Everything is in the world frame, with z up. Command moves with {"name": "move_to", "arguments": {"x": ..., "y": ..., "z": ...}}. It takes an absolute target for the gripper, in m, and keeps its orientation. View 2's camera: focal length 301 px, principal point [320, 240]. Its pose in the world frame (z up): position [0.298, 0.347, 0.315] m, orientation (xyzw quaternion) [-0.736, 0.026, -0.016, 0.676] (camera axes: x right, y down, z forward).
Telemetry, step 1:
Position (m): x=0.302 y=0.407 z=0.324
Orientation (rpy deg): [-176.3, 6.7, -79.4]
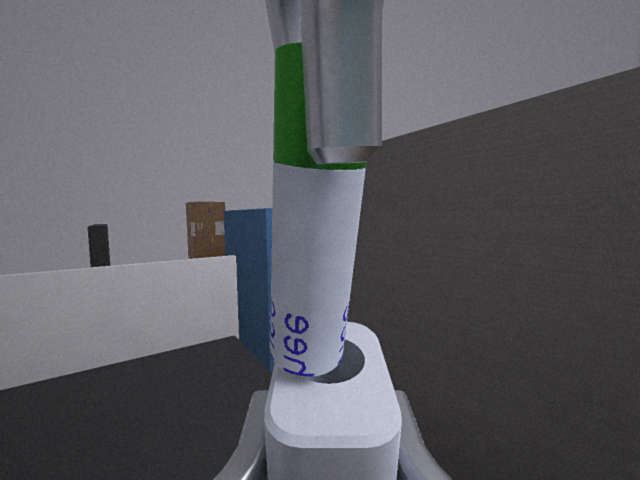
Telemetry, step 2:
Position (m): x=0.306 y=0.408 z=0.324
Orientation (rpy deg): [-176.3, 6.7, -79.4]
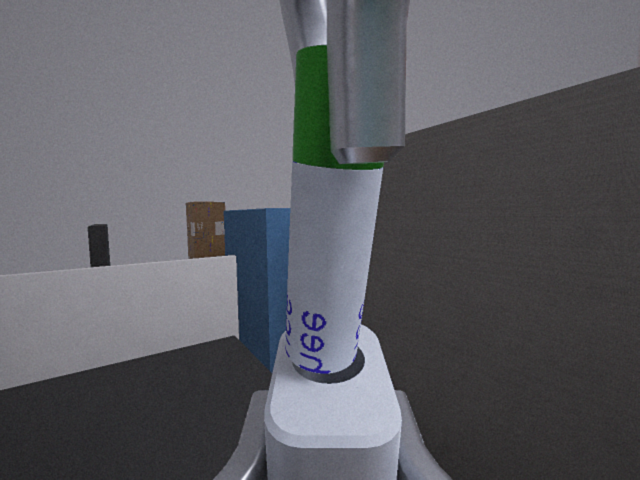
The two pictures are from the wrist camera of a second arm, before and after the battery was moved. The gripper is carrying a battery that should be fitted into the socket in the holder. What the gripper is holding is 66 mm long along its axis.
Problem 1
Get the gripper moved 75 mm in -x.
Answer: {"name": "move_to", "arguments": {"x": 0.231, "y": 0.408, "z": 0.324}}
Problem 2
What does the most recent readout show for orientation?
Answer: [-176.3, 6.7, -79.4]
